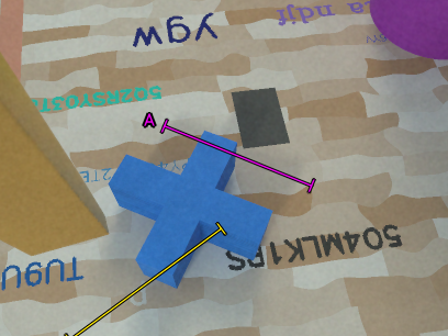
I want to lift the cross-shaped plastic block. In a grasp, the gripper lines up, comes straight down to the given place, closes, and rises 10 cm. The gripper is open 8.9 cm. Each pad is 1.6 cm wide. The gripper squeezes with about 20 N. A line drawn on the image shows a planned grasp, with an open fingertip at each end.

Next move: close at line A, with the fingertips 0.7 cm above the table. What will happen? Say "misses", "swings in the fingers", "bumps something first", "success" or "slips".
success
